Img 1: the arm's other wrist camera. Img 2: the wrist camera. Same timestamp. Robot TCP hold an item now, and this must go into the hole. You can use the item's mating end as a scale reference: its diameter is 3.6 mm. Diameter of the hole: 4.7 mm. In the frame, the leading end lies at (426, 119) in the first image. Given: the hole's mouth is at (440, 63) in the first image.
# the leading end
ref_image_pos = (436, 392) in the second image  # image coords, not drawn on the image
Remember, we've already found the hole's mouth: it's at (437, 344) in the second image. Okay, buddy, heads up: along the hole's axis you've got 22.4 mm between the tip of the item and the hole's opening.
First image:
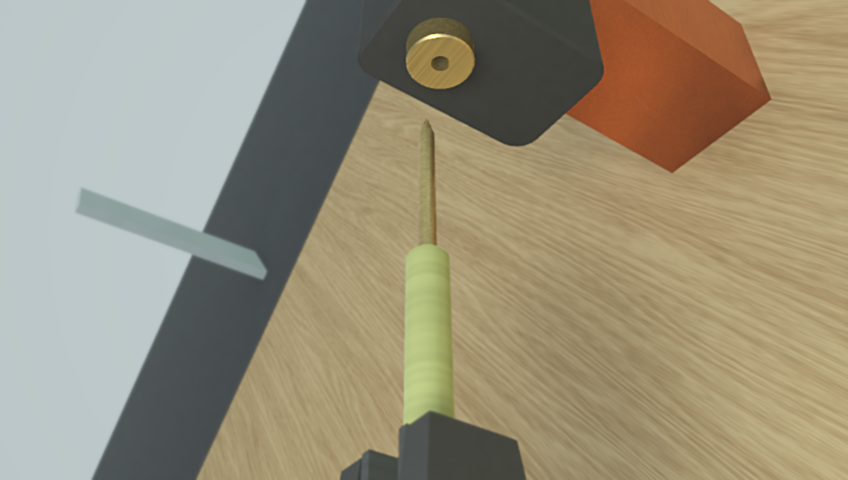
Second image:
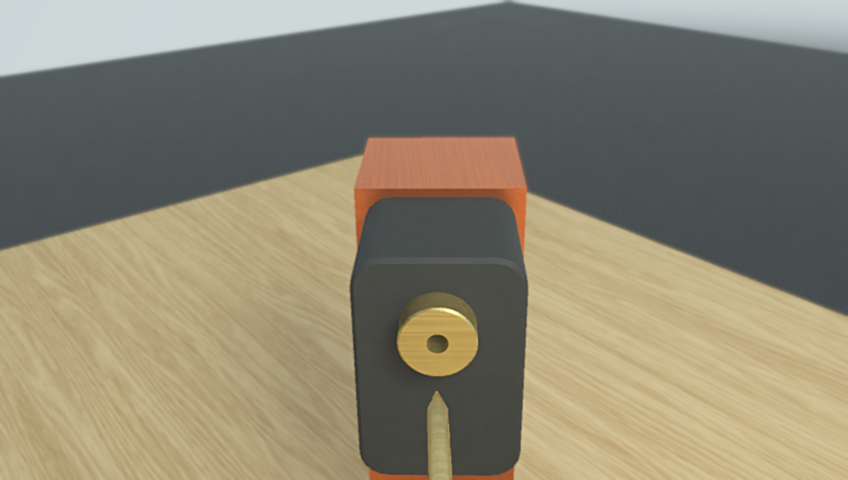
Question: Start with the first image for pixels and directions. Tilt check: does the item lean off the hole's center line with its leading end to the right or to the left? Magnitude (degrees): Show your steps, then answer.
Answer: Leading end at (426, 119)
50 mm back along its center line: (428, 299)
If it were straight, that would be at (426, 305)
The difference has a component of 2.3 px to the right
At about 5.45 px/mm, that's 2.3 / 5.45 = 0.4 mm
Its rear end leans asin(0.4 / 50) = 0° that way
Final answer: 0°

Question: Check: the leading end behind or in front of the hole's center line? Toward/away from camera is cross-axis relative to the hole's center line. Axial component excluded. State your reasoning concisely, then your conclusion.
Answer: The first image: leading end at (426, 119), hole at (440, 63)
The second image: leading end at (436, 392), hole at (437, 344)
Let g be the gap along the axis, d the offset away from the first image's camera, and s the offset to the right in the first image
s ≈ -3.4 mm
In the first image it looks 12.1 mm out along the axis: 0.63 g + 0.78 d + 0.01 s = 12.1
In the second image it looks 0.1 mm across the axis (right is positive): -0.81 d + 0.59 s = 0.1
Solving: g = 22.5 mm, d = -2.6 mm
Final answer: In front

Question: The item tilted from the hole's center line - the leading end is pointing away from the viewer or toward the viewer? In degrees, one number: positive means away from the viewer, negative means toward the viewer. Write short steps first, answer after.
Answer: If it were straight, the item would be seen about 43° from end-on
It's seen about 41° from end-on
Its rear end leans 43 - 41 = 2° toward the viewer, so its leading end points away from the viewer
Final answer: 2

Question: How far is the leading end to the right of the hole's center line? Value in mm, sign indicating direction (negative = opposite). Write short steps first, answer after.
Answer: Leading end at (426, 119), hole at (440, 63)
Gap along the axis ≈ 22.4 mm
Pushed straight in, it lands at (426, 55)
Its miss has a component of 13.8 px to the left
Scale that way ≈ 4.11 px/mm
Offset = 13.8 / 4.11 = 3.4 mm
Final answer: -3.4
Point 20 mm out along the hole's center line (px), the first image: (441, 120)
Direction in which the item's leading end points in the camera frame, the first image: [-0.01, -0.75, 0.66]
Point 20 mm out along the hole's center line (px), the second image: (436, 403)
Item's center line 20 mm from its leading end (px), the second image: (440, 468)
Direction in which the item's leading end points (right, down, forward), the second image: [-0.01, -0.40, 0.91]
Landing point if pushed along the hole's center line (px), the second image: (438, 326)
